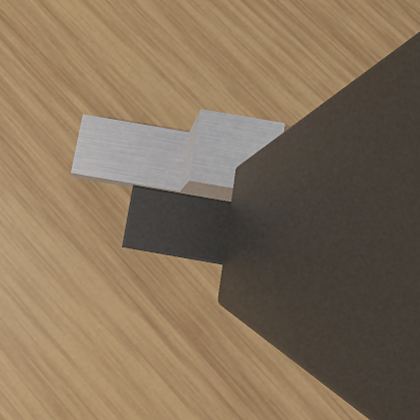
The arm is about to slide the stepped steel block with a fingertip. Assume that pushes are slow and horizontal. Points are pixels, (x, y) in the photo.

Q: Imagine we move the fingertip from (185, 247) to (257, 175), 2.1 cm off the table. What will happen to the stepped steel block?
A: It slides, and turns counterclockwise by about 20° (seen from above).
